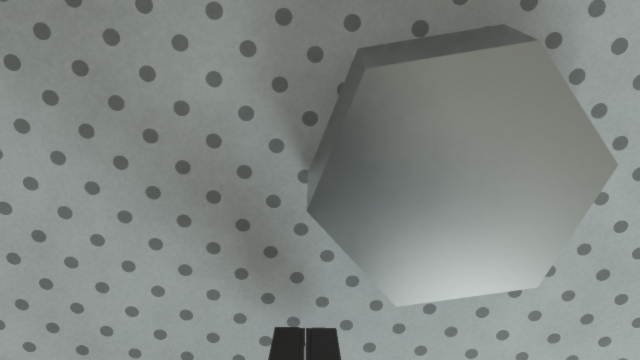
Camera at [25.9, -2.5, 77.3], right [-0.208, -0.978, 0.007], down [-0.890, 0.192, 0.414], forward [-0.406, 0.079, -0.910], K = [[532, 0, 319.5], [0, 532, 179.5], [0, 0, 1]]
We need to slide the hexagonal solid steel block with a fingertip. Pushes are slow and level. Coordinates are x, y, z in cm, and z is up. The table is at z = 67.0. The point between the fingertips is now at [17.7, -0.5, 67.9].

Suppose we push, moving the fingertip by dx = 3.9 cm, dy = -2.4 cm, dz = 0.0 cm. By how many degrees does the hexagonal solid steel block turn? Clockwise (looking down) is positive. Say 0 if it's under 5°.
20
